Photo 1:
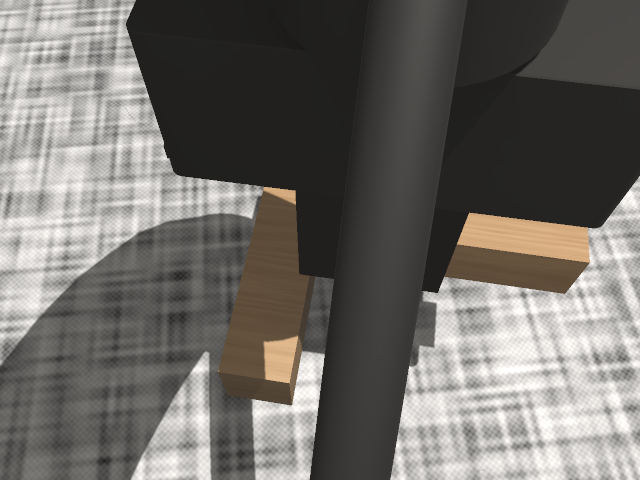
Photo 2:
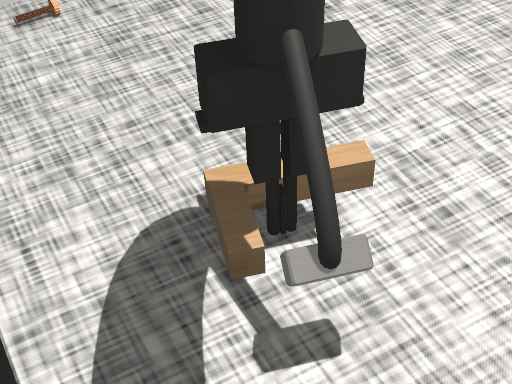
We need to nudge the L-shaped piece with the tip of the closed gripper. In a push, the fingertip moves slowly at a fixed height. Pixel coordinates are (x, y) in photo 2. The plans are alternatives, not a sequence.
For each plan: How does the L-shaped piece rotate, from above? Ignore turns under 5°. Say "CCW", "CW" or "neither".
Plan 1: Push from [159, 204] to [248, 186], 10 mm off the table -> CW
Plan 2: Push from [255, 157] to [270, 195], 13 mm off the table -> neither
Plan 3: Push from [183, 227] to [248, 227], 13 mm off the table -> CCW
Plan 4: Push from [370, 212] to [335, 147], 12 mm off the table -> CCW
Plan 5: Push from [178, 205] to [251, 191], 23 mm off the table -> neither
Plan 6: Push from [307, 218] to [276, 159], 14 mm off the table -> CCW
